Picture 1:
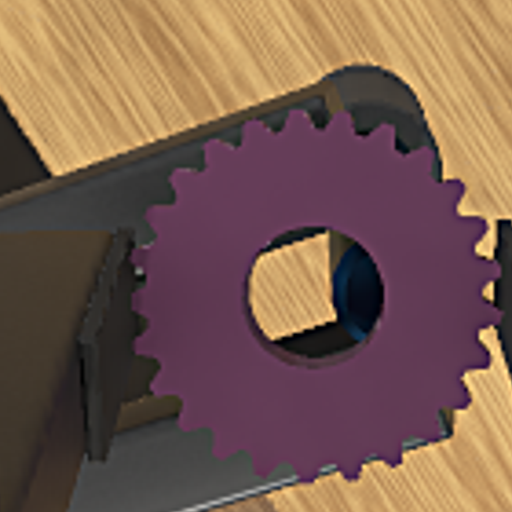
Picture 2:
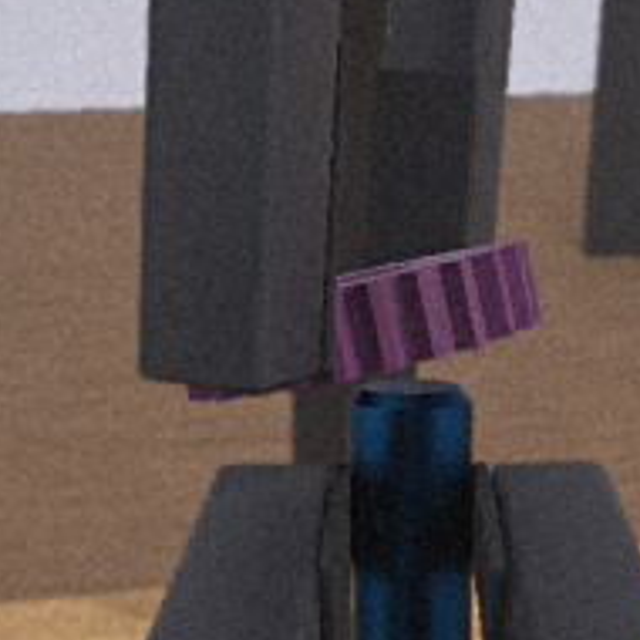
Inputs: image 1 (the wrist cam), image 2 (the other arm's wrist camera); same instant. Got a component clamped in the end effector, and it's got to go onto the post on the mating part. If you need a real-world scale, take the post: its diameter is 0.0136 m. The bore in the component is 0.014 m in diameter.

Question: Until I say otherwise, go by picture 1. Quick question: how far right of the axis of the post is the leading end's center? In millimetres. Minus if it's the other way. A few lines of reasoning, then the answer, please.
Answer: Leading end at (316, 290), post at (394, 295)
Gap along the axis ≈ 4.1 mm
Pushed straight on, it lands at (316, 279)
Its miss has a component of 75.9 px left
Scale that way ≈ 9.43 px/mm
Offset = 75.9 / 9.43 = 8.0 mm
=> -8.0
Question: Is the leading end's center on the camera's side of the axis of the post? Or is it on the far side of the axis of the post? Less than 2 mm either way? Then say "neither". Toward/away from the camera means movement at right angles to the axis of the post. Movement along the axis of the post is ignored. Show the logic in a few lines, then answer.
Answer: Picture 1: leading end at (316, 290), post at (394, 295)
Picture 2: leading end at (366, 357), post at (410, 385)
Let g be the gap along the axis, d the offset away from picture 1's camera, and s the offset to the right in picture 1
s ≈ -8.0 mm
In picture 1 it looks -2.0 mm out along the axis: 0.3 g + 0.95 d + 0.08 s = -2.0
In picture 2 it looks 3.0 mm out along the axis: 0.99 g - 0.04 d + 0.14 s = 3.0
Solving: g = 4.1 mm, d = -2.7 mm
=> Camera's side
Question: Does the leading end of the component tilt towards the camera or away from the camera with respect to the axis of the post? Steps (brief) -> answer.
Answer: If it were straight, the component would be seen about 17° from end-on
It's seen about 5° from end-on
Its rear end leans 17 - 5 = 12° towards the camera, so its leading end points away from the camera
=> Away
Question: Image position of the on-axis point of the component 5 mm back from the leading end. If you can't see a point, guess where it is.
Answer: (314, 295)
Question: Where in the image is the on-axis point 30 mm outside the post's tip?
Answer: (415, 396)
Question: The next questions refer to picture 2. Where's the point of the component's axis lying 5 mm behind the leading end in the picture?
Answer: (355, 309)
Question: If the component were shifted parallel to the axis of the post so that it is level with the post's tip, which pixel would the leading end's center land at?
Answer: (366, 396)
